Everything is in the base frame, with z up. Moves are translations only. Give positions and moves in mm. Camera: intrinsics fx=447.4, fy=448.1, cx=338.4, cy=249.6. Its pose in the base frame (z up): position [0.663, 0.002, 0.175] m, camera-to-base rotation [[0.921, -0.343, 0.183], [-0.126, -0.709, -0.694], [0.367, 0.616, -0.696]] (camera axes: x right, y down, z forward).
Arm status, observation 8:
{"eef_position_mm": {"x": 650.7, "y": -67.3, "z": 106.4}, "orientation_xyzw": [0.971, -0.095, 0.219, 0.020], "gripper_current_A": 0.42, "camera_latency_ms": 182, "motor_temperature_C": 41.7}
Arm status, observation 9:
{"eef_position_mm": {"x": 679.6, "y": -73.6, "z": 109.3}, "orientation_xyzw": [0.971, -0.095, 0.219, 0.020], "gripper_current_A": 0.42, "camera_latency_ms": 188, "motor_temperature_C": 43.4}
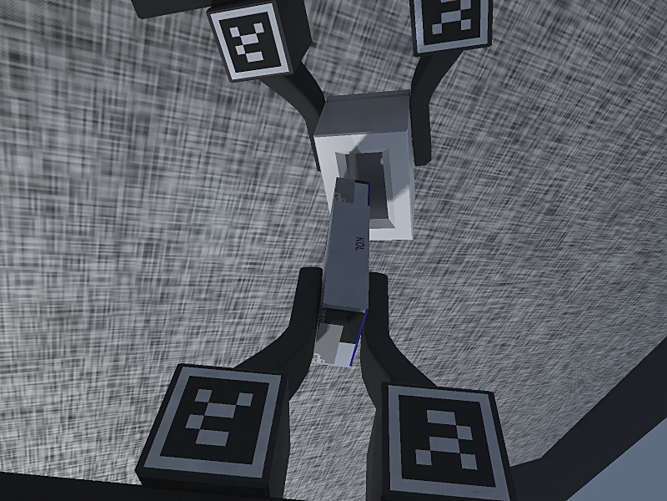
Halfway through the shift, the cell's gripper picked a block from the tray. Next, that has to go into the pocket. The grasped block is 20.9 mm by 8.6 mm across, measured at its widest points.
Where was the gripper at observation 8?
{"x": 650.7, "y": -67.3, "z": 106.4}
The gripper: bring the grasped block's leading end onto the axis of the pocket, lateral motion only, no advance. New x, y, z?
{"x": 684.2, "y": -70.7, "z": 111.8}
